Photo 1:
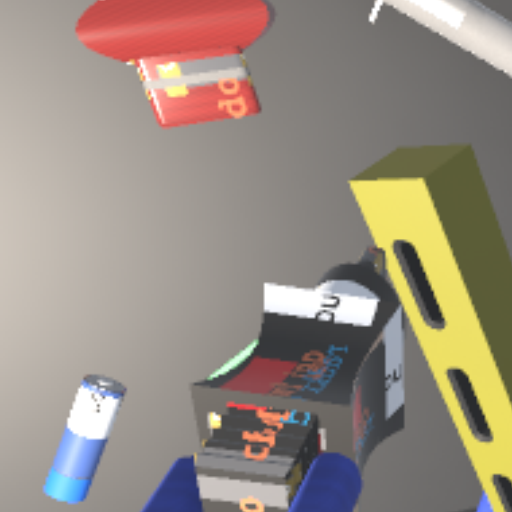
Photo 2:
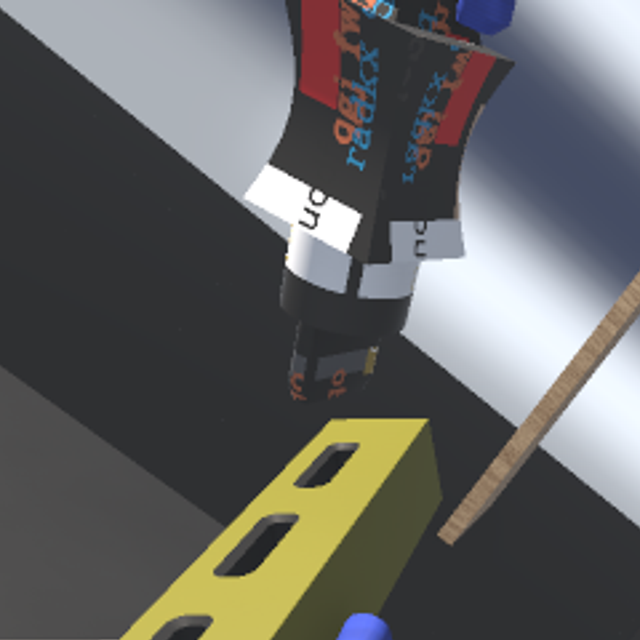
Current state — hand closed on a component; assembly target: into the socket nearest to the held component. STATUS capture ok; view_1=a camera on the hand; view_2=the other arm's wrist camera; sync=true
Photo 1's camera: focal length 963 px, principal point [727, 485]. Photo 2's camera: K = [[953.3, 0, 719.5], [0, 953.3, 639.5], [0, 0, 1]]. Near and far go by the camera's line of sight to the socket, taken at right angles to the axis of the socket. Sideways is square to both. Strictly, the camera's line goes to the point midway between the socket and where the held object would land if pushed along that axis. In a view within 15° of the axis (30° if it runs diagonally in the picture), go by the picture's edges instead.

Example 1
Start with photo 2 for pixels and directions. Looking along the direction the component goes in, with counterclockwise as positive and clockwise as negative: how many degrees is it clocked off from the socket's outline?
-21°
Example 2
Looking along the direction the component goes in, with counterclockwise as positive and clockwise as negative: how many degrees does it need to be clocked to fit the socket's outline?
21°
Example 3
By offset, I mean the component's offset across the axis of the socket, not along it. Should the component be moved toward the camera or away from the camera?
toward the camera
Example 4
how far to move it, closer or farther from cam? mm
closer, 5.4 mm
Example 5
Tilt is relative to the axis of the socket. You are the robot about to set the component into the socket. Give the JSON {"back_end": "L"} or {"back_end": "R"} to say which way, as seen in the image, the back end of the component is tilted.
{"back_end": "R"}
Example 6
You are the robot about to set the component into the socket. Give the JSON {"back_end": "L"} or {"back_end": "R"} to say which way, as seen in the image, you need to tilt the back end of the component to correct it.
{"back_end": "L"}
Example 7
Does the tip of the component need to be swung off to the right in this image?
Yes.
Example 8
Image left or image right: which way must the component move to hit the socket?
Image left
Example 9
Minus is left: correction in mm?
-2.6 mm
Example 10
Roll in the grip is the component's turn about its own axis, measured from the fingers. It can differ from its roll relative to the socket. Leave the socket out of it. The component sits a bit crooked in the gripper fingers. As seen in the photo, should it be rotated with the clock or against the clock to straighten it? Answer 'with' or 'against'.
against
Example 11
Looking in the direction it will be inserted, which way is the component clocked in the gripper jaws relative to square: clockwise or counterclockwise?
Clockwise
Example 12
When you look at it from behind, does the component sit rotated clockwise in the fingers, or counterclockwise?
clockwise
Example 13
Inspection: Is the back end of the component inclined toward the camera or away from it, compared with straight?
The back end is inclined 9° toward the camera.
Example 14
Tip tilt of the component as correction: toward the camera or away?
As correction, the tip should be tilted 9° toward the camera.
